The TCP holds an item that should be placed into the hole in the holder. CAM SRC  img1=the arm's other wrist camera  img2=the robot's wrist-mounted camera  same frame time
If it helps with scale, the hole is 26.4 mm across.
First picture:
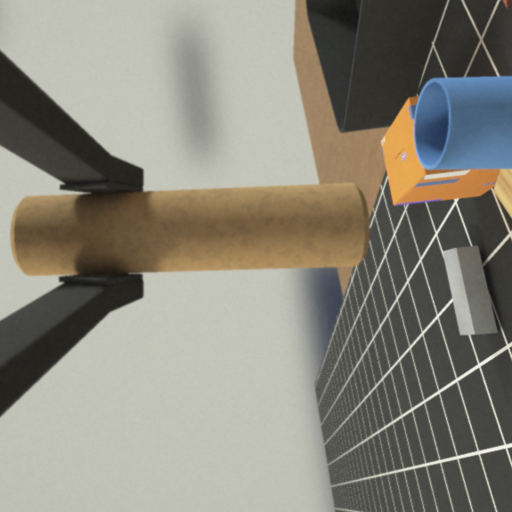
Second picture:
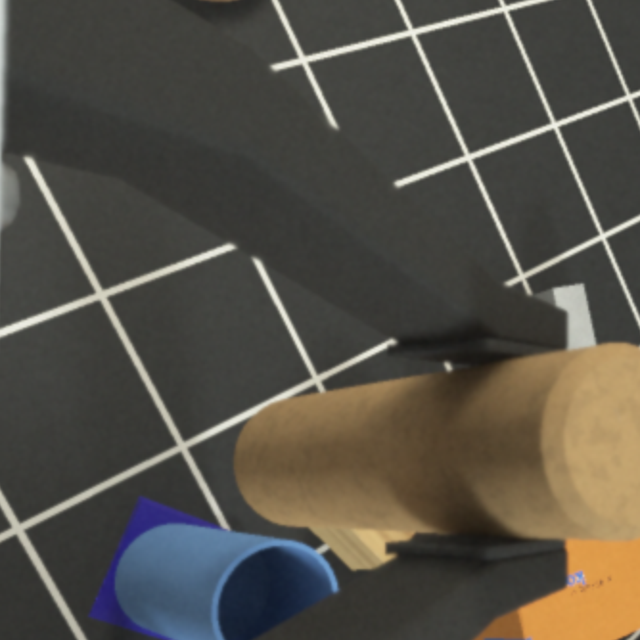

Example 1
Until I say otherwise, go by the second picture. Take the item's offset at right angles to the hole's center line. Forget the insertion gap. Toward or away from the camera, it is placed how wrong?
Too much toward the camera
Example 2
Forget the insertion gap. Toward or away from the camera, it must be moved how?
Away from the camera
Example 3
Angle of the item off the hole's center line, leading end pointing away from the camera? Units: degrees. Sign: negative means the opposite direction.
1
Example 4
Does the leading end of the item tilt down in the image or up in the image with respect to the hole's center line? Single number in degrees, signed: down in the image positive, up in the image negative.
2
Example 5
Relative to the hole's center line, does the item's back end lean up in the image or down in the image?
Up
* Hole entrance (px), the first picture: (430, 124)
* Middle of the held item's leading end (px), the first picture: (359, 224)
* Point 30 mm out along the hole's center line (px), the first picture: (334, 126)
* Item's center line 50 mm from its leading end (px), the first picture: (196, 229)
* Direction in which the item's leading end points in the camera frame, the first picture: [1.00, -0.04, -0.07]
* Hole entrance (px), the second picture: (277, 605)
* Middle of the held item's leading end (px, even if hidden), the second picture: (294, 461)
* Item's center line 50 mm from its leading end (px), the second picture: (417, 454)
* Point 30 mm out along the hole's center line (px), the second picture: (338, 622)
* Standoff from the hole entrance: 25 mm
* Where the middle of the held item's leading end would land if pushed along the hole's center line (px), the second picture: (246, 460)
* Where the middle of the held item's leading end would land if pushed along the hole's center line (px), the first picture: (443, 224)
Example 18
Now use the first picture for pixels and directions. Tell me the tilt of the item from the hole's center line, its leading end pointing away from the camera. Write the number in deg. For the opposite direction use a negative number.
1
